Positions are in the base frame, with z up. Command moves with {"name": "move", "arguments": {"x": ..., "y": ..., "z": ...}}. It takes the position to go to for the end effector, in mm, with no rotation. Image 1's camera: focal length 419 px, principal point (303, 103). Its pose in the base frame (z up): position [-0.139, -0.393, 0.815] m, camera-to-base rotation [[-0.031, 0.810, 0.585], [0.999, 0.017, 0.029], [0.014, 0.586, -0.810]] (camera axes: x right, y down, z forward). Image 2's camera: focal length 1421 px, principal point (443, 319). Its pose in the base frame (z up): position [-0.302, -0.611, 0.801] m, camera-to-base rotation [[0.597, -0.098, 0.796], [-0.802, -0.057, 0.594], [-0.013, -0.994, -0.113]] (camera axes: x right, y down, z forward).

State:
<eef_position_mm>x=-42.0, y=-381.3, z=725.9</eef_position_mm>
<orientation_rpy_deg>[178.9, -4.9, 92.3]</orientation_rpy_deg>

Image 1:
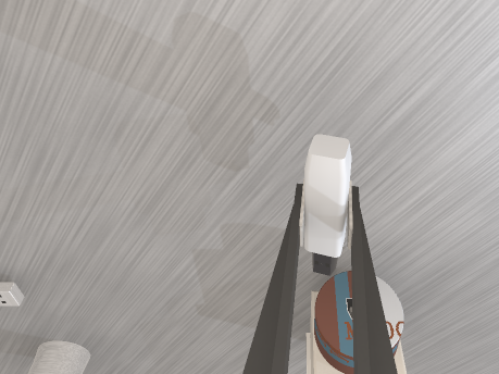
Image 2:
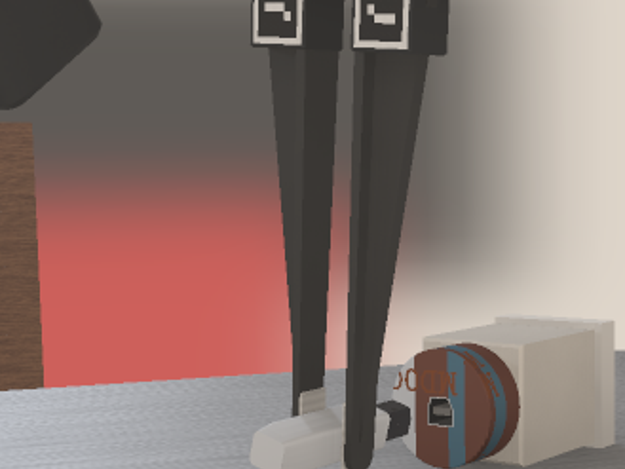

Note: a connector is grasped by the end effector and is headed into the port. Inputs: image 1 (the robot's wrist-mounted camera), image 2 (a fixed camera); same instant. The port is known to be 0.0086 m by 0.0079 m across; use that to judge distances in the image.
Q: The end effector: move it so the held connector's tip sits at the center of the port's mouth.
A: {"name": "move", "arguments": {"x": -2.1, "y": -364.8, "z": 719.4}}
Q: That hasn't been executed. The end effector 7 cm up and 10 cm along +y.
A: {"name": "move", "arguments": {"x": -42.0, "y": -281.3, "z": 795.9}}
